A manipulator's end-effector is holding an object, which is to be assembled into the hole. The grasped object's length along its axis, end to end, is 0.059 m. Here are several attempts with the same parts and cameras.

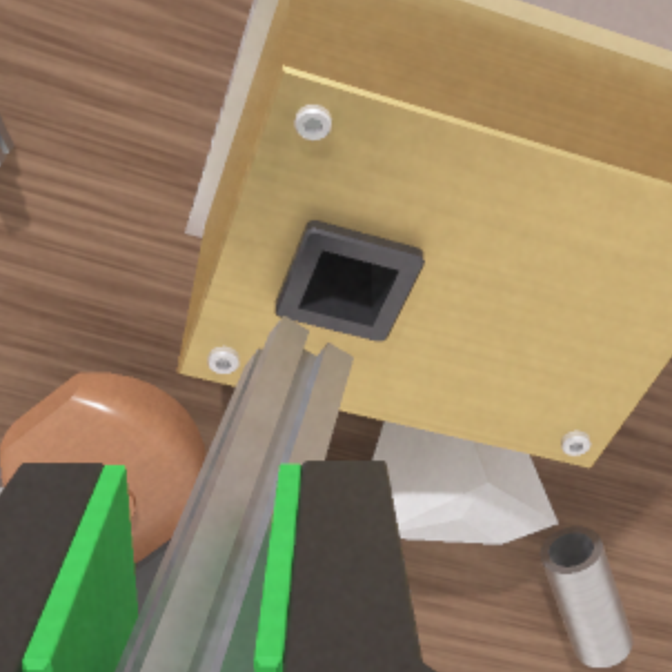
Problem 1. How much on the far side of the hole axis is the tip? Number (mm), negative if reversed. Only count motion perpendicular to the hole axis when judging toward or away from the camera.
2.5

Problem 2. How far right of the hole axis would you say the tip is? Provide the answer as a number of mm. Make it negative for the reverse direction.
-5.8

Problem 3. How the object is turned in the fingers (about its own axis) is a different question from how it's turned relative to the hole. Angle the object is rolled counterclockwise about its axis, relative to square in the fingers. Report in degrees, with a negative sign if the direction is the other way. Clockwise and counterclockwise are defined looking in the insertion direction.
-32

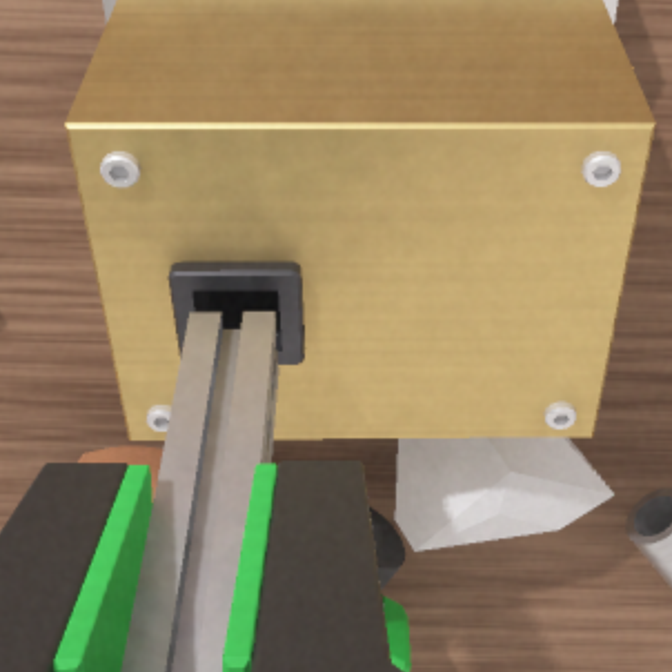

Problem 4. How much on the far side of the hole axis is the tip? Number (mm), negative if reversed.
0.0

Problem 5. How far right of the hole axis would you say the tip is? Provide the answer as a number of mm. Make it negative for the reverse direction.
0.0

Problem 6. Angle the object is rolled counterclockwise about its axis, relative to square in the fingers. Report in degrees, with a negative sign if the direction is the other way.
0

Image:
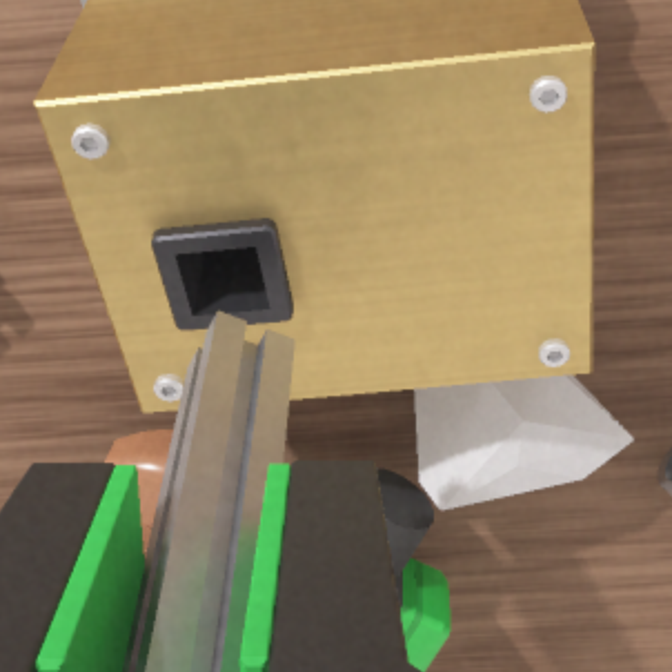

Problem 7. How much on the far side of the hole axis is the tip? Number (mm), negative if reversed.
1.9

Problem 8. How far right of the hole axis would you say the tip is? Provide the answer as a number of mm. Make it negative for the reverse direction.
3.5

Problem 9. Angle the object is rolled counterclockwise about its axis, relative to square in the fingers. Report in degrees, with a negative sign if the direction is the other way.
-26

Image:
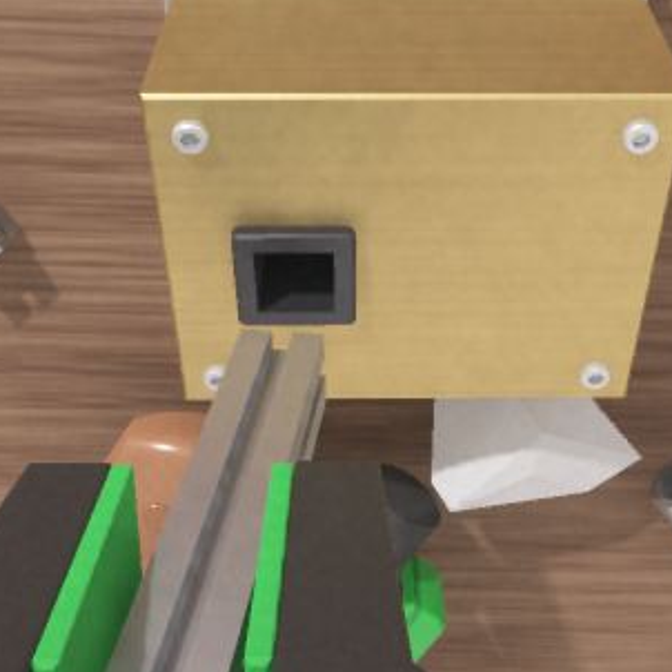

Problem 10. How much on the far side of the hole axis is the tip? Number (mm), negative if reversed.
2.1

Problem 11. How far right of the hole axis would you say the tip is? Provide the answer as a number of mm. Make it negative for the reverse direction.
-0.5

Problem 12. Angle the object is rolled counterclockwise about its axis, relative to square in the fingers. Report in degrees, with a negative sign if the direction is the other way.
1

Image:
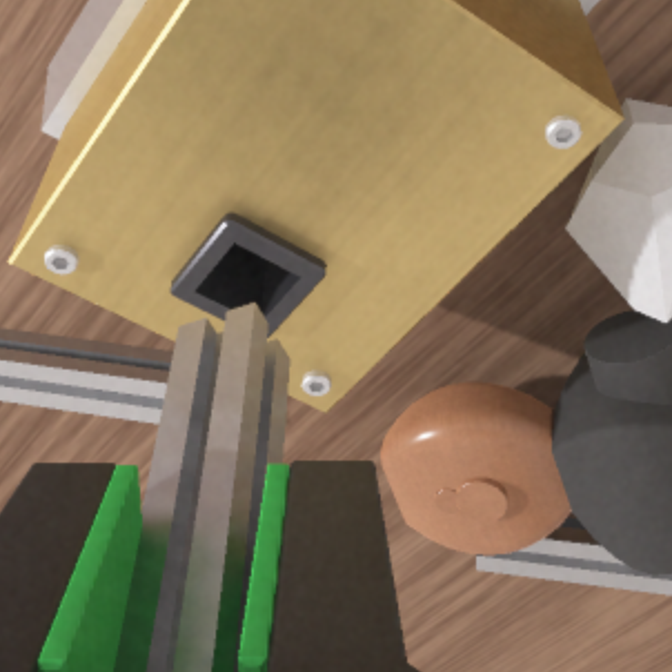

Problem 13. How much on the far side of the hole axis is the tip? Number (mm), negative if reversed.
-3.7

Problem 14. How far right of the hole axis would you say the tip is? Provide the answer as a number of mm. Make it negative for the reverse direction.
-0.5

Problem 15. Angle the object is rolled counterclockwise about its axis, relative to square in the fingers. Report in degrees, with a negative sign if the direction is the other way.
22

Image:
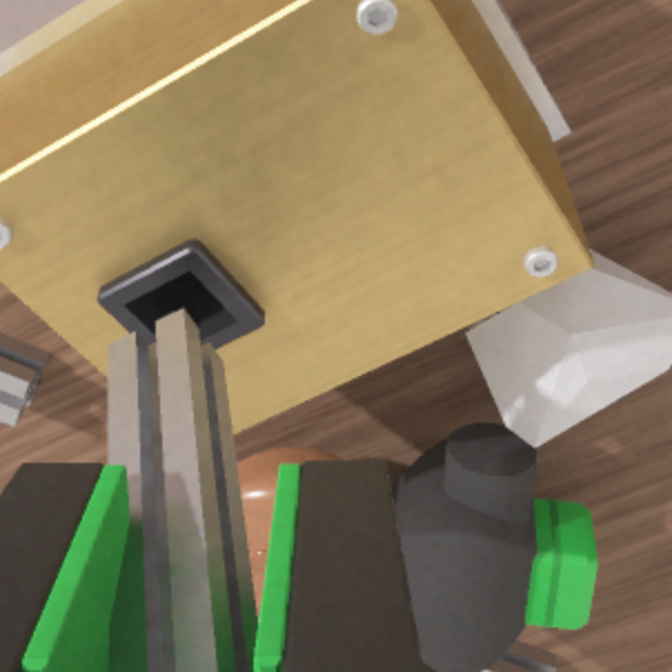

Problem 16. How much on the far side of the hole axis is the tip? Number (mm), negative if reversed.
-1.0

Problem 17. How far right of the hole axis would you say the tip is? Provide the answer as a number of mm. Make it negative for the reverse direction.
-1.0

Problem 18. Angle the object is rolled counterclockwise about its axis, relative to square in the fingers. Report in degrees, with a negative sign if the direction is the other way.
24
